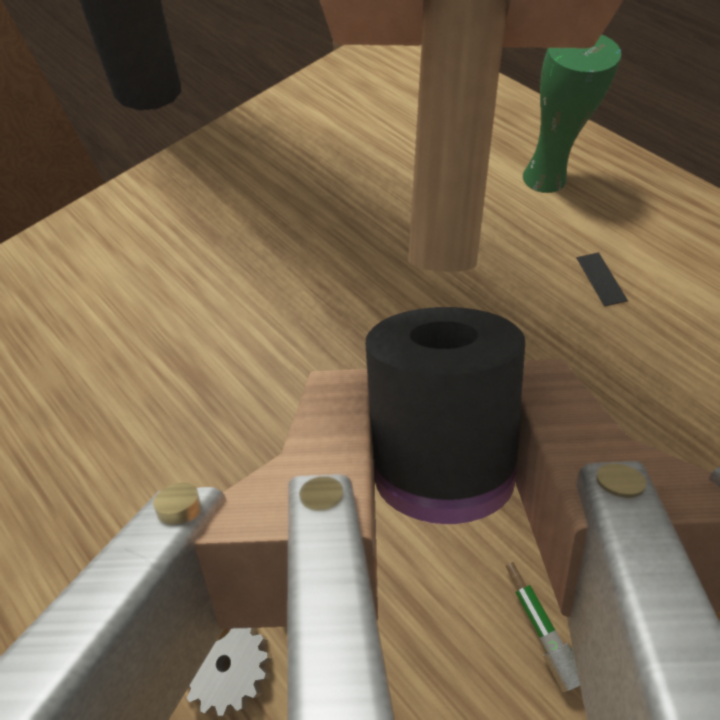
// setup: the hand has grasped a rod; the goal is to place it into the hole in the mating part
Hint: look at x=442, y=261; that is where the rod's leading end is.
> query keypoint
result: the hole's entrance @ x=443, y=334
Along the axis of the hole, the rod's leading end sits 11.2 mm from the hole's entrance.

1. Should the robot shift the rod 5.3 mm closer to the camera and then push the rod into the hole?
No. That move goes the wrong way. Tilt the rod's rear end 5° left, pivoting on its tip. Move the rod 5.3 mm farther from the camera. Then slide it straight in.

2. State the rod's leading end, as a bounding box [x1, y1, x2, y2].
[408, 252, 476, 271]

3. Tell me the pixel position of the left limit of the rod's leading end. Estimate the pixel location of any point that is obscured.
x=408, y=259

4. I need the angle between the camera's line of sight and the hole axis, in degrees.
66°

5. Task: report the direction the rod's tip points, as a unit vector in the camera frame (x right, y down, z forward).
[-0.02, 0.90, 0.44]

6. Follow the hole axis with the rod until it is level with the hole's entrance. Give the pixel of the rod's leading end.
x=442, y=352
